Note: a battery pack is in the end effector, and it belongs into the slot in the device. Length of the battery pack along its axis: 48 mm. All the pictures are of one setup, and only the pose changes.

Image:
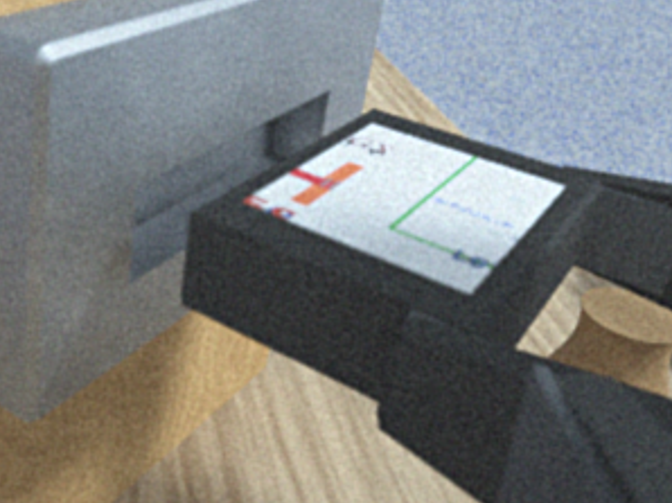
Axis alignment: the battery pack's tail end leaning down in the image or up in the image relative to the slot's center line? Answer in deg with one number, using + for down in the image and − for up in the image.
0.1

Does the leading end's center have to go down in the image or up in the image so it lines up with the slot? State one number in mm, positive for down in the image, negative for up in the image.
-0.1

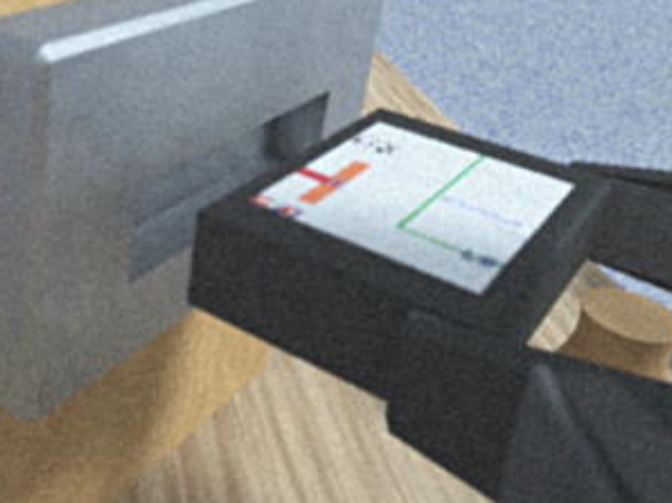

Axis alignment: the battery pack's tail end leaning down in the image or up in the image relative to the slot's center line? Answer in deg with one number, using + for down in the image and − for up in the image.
0.1

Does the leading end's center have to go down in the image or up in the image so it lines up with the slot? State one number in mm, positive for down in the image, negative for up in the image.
0.5

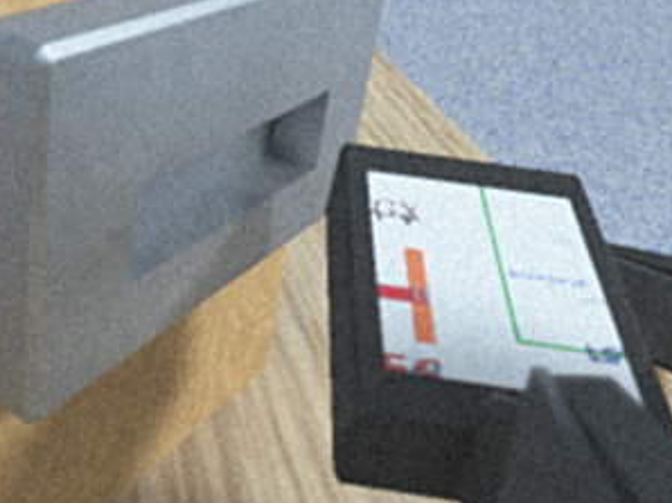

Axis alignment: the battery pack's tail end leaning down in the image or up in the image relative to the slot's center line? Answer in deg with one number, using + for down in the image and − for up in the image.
-14.2

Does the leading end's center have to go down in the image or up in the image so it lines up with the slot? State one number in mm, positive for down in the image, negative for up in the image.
-13.0

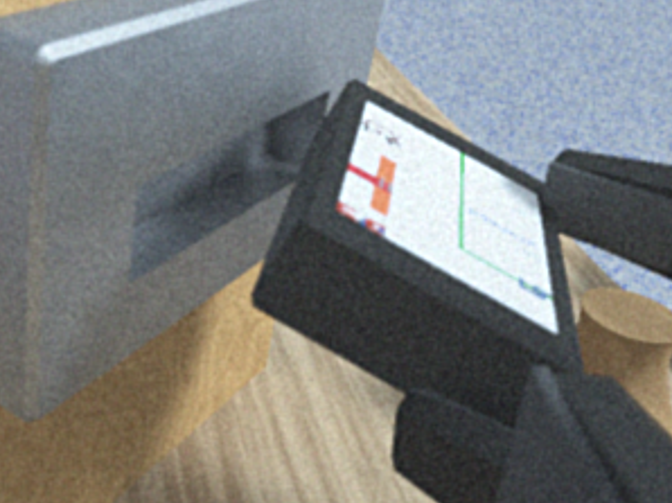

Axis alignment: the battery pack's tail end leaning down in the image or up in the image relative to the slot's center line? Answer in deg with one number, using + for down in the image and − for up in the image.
8.7

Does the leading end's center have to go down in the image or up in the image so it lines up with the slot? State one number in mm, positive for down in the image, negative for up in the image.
4.8

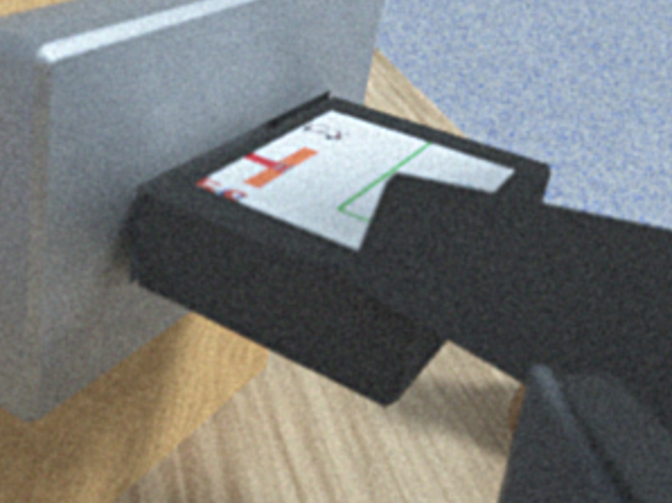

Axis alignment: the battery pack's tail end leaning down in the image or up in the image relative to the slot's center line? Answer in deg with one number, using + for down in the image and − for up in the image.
0.1

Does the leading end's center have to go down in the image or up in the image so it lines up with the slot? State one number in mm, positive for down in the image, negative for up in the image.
-0.3

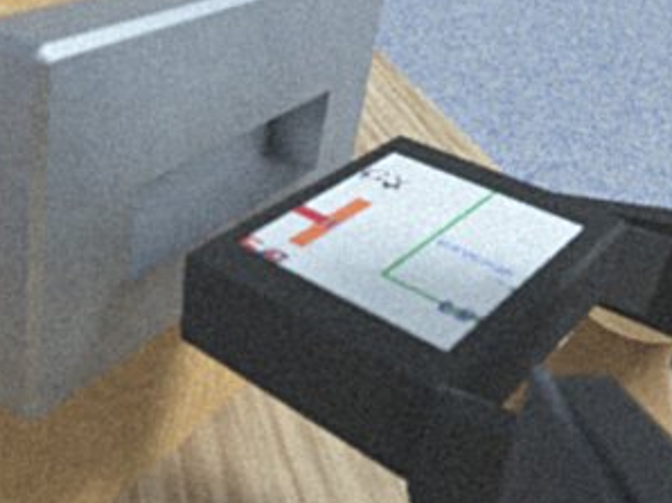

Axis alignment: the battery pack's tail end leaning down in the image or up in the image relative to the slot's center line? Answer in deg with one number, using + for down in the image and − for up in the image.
3.2

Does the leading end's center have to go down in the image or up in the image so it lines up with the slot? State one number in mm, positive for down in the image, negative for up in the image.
-4.8

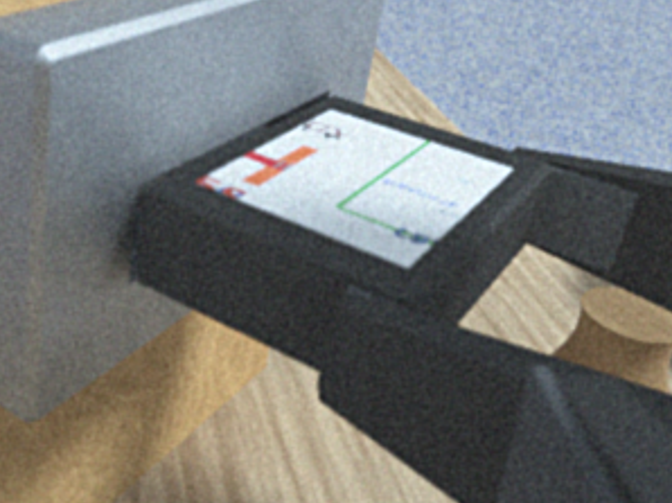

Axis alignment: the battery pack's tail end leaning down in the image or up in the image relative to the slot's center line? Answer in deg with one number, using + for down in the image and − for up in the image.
0.0

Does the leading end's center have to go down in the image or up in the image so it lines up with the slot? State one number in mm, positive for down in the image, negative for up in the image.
0.0

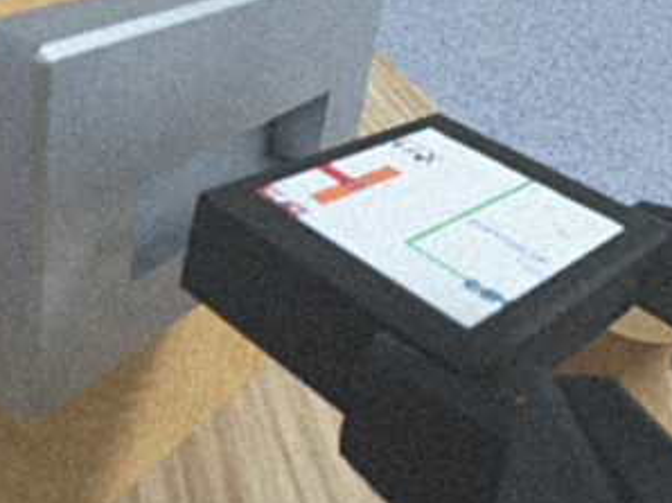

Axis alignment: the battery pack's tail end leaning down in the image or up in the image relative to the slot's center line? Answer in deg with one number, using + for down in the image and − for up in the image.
9.7

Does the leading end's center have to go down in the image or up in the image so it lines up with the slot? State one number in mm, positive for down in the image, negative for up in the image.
3.1
